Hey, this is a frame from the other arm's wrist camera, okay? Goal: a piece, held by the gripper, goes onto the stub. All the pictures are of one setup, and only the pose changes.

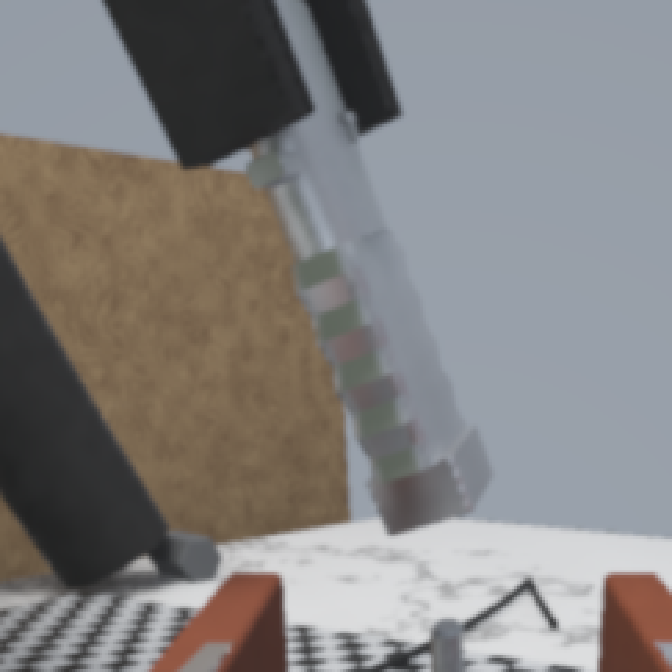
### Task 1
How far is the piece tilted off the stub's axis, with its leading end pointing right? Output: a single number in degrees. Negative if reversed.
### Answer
19
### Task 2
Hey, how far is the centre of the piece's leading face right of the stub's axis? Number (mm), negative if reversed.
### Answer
0.0
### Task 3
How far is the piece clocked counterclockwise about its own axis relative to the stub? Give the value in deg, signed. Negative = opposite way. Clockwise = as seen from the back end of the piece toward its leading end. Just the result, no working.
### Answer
-9
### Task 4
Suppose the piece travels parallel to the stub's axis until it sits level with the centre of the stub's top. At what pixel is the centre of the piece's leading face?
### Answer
(446, 624)
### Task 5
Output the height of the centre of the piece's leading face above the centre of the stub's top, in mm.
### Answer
19.6

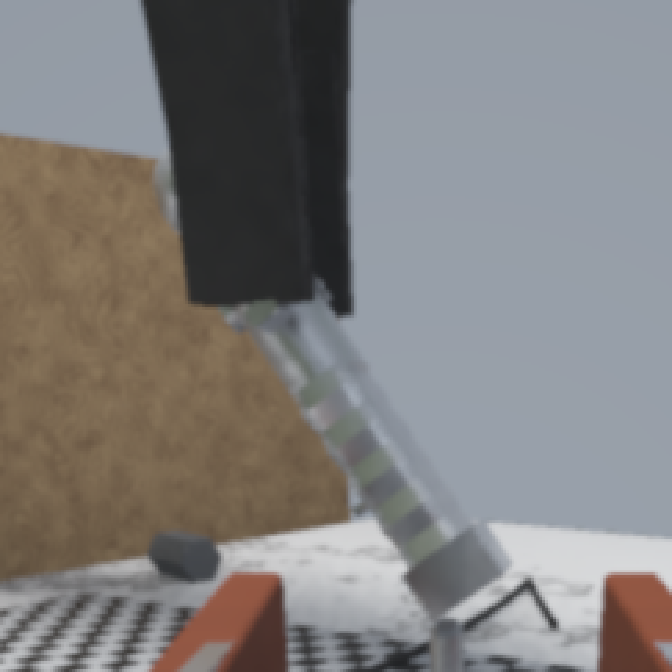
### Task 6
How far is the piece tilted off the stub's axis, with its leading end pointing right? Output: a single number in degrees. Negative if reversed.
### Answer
33
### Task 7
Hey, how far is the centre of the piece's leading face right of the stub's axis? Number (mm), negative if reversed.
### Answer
4.8
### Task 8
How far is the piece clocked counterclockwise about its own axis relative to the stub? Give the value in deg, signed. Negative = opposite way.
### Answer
0
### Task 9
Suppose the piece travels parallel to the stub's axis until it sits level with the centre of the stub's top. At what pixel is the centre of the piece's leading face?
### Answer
(475, 620)
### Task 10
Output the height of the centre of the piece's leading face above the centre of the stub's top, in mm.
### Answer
4.9

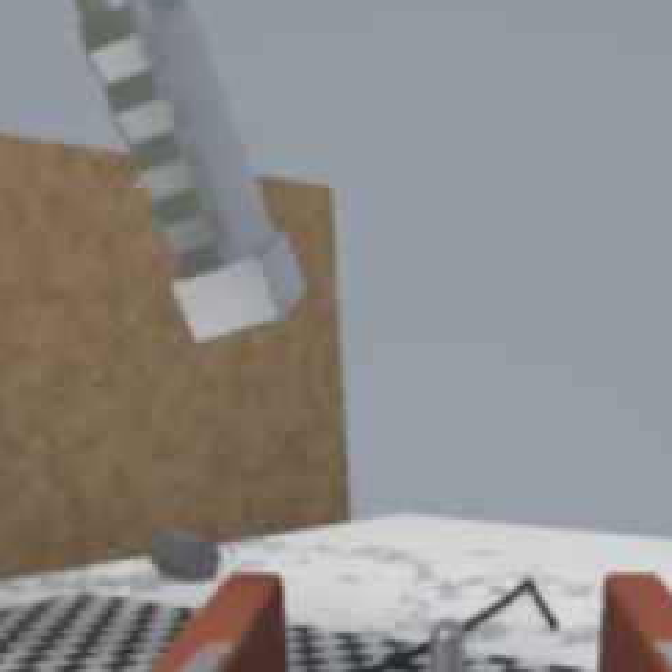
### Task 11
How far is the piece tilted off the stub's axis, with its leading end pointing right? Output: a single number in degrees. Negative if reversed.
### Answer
16
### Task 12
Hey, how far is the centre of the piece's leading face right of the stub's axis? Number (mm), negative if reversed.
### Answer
-28.2
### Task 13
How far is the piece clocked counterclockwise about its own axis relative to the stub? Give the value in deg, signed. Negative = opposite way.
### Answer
0
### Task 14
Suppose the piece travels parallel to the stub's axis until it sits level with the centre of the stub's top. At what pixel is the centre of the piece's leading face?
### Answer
(278, 623)
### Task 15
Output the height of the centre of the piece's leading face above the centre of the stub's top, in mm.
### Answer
49.4

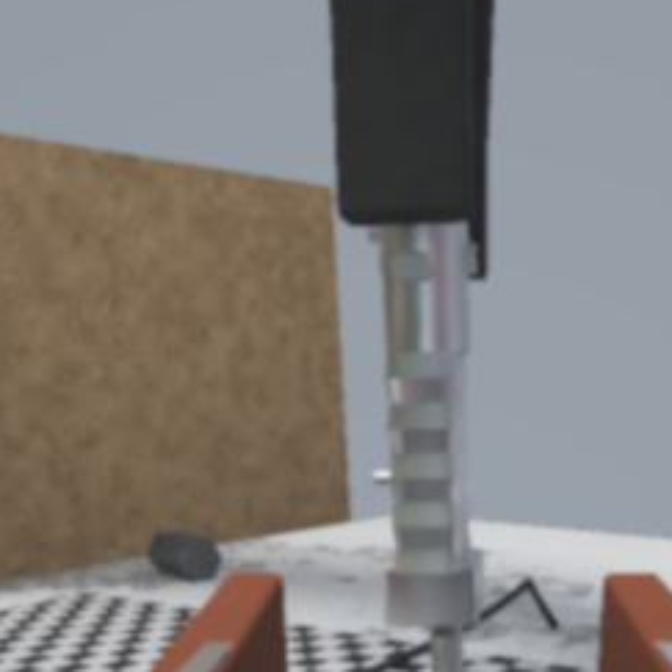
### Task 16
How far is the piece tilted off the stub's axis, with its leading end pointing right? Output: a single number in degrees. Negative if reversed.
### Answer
0
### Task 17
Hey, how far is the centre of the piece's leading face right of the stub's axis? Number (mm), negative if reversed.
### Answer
-1.5
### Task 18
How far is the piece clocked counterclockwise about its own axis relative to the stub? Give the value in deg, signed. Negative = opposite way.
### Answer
-1
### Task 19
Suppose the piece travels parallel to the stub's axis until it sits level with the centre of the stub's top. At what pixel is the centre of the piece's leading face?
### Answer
(437, 624)
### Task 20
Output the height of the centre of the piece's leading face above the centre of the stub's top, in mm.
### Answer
2.1

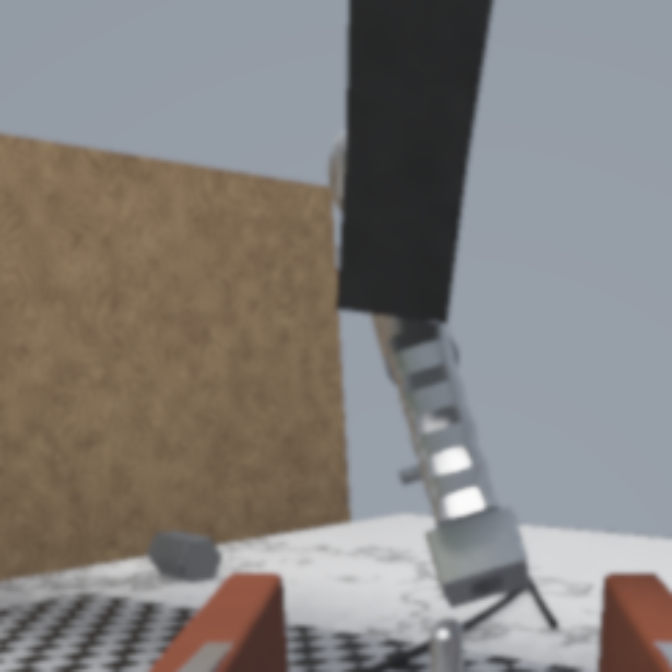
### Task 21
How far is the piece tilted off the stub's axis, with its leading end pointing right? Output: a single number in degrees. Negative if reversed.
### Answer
14
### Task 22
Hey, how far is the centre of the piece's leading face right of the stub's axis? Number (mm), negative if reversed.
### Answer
6.9
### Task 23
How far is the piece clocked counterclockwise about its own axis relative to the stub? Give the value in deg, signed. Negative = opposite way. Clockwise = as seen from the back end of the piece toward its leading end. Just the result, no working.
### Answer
3
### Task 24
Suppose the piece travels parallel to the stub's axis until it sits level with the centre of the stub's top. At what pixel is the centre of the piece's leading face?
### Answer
(487, 622)
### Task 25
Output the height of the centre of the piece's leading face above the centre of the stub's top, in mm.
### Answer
6.2
